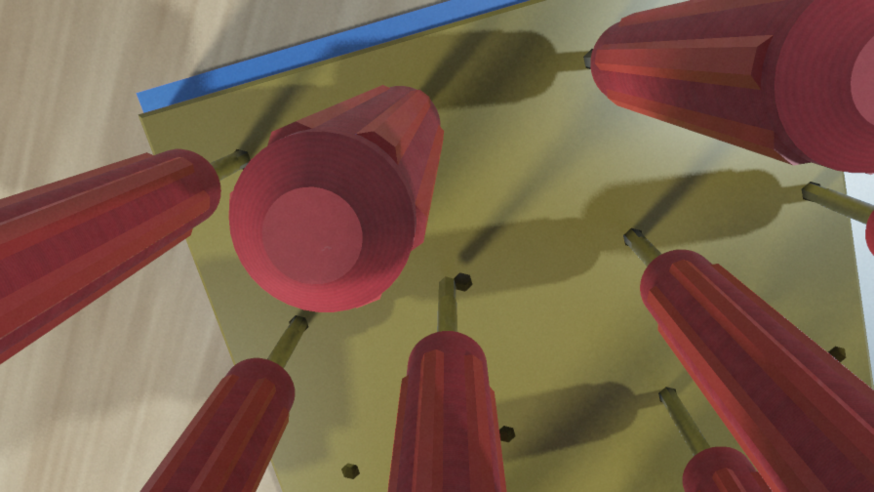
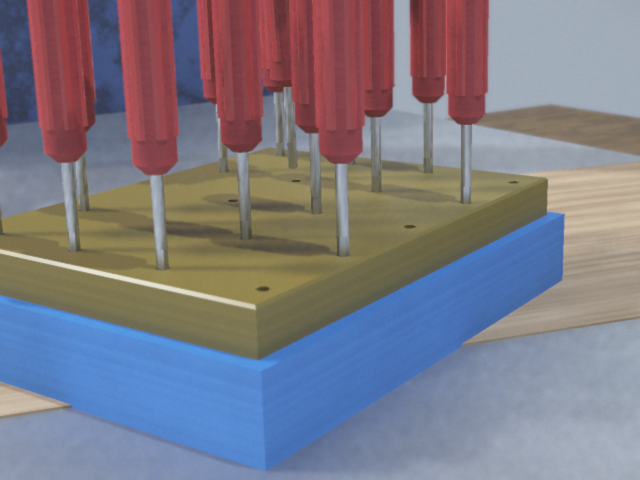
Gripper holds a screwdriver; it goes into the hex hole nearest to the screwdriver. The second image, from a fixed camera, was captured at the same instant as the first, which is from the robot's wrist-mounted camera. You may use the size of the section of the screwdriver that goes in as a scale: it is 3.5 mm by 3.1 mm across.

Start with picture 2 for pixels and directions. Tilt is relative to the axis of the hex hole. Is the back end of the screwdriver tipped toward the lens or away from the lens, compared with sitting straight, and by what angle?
Toward the lens, 3°
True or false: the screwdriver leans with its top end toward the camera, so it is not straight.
True
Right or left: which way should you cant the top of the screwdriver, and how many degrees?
Right, 2 degrees
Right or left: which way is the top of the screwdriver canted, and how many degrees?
Left, 2 degrees
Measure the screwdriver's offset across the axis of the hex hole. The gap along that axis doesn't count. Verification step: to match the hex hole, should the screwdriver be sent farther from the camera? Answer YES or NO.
NO
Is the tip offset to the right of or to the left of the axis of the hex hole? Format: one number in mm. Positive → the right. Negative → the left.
-1.0
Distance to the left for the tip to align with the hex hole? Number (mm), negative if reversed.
-1.0
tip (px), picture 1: x=447, y=284
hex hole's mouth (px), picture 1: x=462, y=282
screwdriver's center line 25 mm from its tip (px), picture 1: x=447, y=340
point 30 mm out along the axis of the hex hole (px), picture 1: x=463, y=340
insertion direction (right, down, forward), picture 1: [0.02, -0.25, 0.97]
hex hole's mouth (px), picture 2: x=296, y=180
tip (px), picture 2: x=293, y=167
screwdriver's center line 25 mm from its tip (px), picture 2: x=288, y=101
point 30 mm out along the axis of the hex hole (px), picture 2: x=293, y=100
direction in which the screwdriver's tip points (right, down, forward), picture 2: [0.06, 0.95, 0.31]
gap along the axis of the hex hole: 4.4 mm
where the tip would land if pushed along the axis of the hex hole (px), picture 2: x=293, y=179
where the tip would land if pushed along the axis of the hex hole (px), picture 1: x=447, y=277
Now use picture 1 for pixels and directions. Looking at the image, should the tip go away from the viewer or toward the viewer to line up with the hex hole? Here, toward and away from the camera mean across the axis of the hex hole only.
away
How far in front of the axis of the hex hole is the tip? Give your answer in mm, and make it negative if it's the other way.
1.0
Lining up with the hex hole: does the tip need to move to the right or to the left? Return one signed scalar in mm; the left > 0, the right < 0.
-3.1
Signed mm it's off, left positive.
3.1 mm
